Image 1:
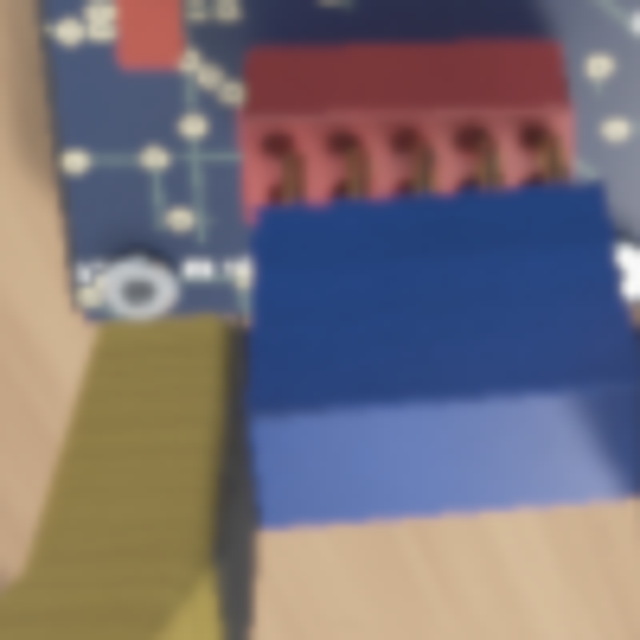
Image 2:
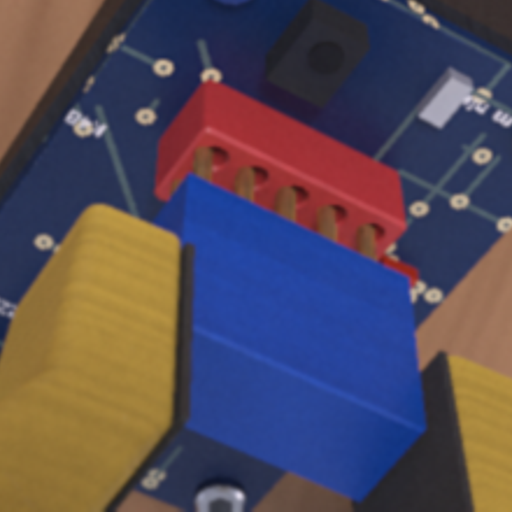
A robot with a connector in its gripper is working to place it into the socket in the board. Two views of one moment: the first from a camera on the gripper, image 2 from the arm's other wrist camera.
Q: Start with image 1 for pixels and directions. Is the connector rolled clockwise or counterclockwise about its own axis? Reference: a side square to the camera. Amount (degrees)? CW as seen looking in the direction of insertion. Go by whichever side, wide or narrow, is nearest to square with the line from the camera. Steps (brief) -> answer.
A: Across its leading end, its midline runs from (284, 186) to (563, 165)
Square to the camera, that would run from (285, 191) to (562, 161)
So it's rolled about 2° clockwise
Answer: clockwise, 2 degrees
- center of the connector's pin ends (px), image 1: (424, 176)
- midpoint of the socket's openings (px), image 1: (408, 169)
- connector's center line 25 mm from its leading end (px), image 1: (448, 427)
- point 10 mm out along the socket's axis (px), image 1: (411, 259)
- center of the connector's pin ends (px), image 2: (273, 209)
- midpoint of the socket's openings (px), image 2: (282, 212)
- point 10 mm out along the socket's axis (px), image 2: (284, 279)
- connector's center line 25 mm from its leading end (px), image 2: (271, 390)
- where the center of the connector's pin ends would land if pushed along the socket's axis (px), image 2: (273, 205)
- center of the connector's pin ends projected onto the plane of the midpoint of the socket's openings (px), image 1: (424, 171)

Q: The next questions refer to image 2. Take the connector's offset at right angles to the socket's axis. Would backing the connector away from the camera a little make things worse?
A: No

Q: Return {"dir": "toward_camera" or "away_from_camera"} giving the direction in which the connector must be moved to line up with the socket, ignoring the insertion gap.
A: {"dir": "away_from_camera"}
